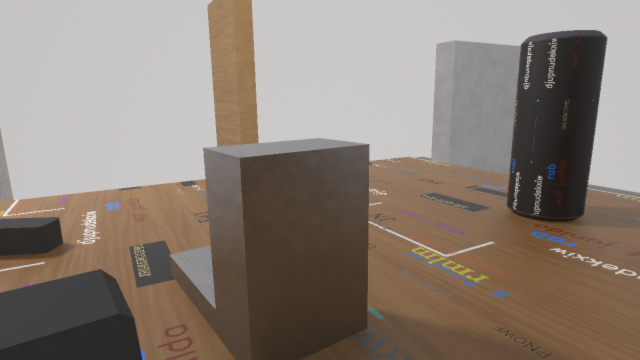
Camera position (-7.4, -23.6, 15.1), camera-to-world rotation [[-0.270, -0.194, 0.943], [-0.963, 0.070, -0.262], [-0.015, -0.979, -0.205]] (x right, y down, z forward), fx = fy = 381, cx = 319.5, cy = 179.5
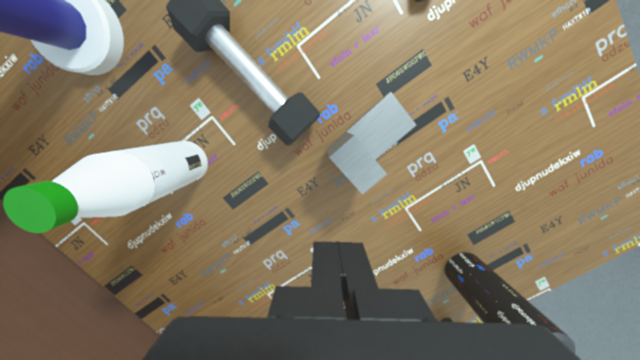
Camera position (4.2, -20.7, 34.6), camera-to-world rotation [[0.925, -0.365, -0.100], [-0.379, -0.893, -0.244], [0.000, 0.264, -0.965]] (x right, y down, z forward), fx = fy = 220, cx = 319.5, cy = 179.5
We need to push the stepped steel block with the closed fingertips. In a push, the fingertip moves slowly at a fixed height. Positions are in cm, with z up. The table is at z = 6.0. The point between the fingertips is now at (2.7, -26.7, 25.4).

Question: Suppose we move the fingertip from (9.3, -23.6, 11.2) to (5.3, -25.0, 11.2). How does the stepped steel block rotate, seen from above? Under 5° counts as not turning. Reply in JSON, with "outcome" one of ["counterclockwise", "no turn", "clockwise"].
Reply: {"outcome": "counterclockwise"}
